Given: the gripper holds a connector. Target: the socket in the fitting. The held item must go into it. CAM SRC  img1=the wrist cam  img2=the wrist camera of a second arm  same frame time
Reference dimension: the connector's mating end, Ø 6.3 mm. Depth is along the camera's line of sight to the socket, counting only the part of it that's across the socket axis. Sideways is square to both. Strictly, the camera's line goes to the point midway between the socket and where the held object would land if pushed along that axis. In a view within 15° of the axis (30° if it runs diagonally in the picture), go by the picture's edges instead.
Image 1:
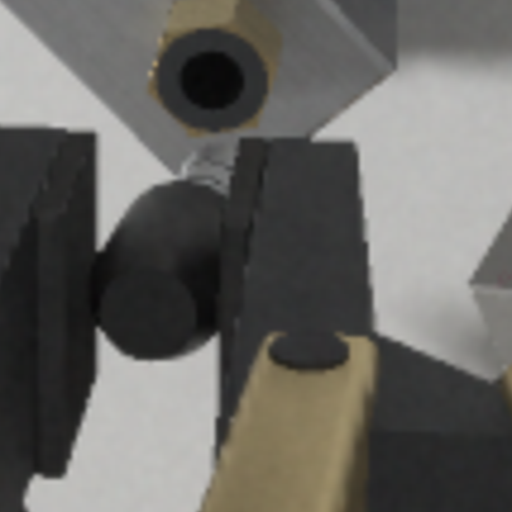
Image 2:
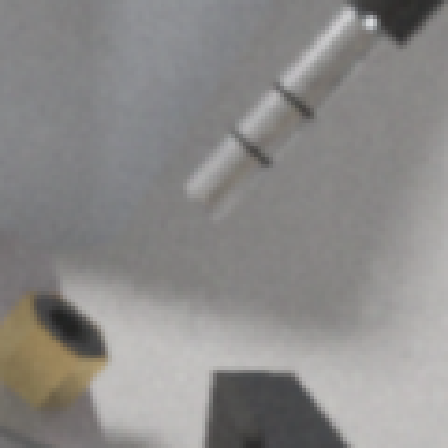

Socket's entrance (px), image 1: (211, 80)
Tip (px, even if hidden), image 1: (217, 174)
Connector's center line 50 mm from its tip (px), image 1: (153, 303)
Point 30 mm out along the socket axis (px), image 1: (185, 202)
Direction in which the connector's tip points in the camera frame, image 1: [0.01, -0.22, 0.98]
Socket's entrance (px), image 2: (69, 326)
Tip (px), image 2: (199, 206)
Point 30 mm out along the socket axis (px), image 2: (213, 157)
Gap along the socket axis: 24 mm
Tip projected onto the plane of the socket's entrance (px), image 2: (83, 338)
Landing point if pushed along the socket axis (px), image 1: (235, 78)
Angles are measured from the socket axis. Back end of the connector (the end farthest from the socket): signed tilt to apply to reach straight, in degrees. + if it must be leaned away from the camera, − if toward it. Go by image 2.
-14°
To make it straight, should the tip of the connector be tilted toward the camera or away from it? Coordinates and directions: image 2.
The tip should be tilted 14° away from the camera.
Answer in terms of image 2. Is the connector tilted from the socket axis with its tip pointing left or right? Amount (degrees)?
Left, 1°
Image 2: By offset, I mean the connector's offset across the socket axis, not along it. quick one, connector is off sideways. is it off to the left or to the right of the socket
to the right
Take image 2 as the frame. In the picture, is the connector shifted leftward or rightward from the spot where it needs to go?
It's shifted rightward.
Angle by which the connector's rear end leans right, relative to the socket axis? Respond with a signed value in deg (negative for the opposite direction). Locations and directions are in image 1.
-3
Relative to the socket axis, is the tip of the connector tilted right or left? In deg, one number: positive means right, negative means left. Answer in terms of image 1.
3
